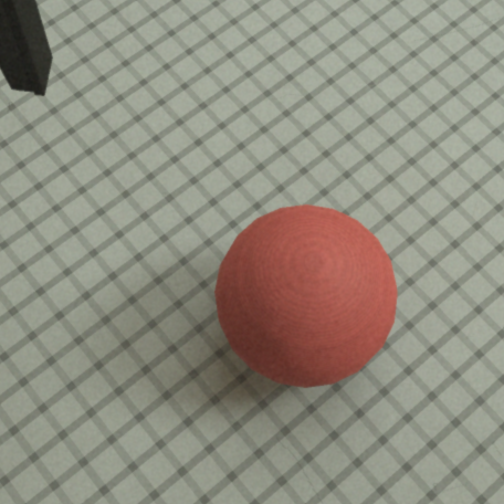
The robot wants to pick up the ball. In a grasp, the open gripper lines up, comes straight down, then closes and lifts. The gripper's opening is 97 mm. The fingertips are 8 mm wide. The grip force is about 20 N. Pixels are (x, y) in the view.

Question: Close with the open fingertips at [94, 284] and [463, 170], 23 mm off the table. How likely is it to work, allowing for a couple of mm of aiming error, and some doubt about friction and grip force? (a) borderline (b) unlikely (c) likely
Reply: a
